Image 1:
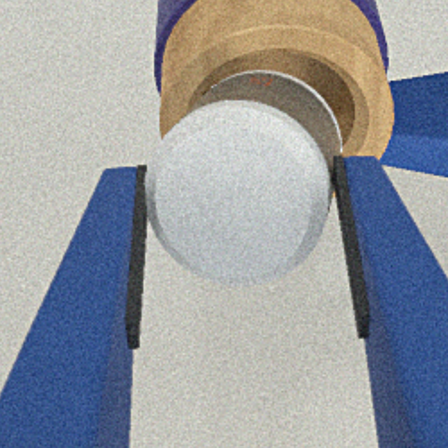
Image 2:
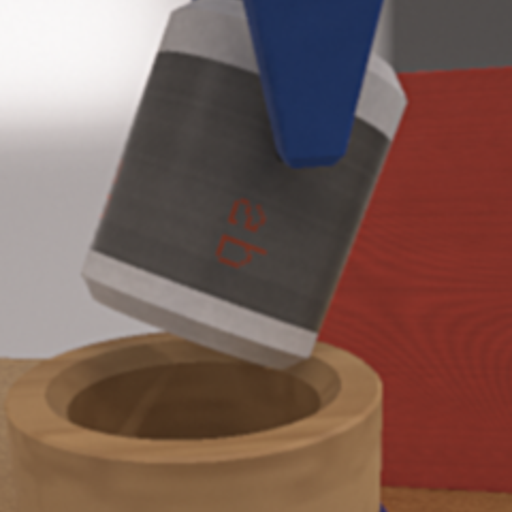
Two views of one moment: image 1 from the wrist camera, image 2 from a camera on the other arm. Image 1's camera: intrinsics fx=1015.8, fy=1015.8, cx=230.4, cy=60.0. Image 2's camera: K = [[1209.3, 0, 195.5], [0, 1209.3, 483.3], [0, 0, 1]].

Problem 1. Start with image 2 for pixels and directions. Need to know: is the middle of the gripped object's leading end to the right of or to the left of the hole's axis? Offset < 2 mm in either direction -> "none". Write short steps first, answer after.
Leading end at (188, 333), hole at (192, 384)
Gap along the axis ≈ 4.6 mm
Pushed straight in, it lands at (190, 377)
Its miss has a component of 2.0 px left
Scale that way ≈ 9.92 px/mm
Offset = 2.0 / 9.92 = 0.2 mm
=> none

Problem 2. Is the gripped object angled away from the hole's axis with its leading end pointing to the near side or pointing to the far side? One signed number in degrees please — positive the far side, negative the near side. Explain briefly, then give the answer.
If it were straight, the gripped object would be seen about 73° from end-on
It's seen about 87° from end-on
Its back end leans 87 - 73 = 14° to the far side, so its leading end points to the near side
=> -14

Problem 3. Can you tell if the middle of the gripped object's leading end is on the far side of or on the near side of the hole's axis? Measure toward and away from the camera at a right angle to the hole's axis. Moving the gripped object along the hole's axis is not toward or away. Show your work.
Image 2: leading end at (188, 333), hole at (192, 384)
Image 1: leading end at (264, 143), hole at (276, 125)
Let g be the gap along the axis, d the offset away from image 2's camera, and s the offset to the right in image 2
s ≈ -0.2 mm
In image 2 it looks 5.1 mm out along the axis: 0.94 g + 0.34 d = 5.1
In image 1 it looks -2.1 mm across the axis (right is positive): -0.98 d + 0.18 s = -2.1
Solving: g = 4.7 mm, d = 2.1 mm
=> far side

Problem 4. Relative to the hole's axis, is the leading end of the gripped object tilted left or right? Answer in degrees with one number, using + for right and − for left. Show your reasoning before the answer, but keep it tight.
Leading end at (188, 333)
20 mm back along its center line: (259, 139)
If it were straight, that would be at (179, 127)
The difference has a component of 80.5 px right
At about 10.5 px/mm, that's 80.5 / 10.5 = 7.7 mm
Its back end leans asin(7.7 / 20) = 23° that way, so its leading end points left
=> -23

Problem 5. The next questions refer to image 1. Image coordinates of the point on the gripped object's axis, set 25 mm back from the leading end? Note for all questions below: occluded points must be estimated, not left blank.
(238, 191)

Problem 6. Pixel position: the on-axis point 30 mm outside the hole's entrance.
(290, 261)

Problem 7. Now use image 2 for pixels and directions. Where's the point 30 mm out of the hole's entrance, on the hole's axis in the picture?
(179, 68)

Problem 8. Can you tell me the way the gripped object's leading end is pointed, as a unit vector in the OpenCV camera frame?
[-0.34, 0.92, 0.17]

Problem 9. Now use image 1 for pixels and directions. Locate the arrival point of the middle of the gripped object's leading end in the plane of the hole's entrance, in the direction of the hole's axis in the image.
(263, 125)

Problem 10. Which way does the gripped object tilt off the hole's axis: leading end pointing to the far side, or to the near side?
far side
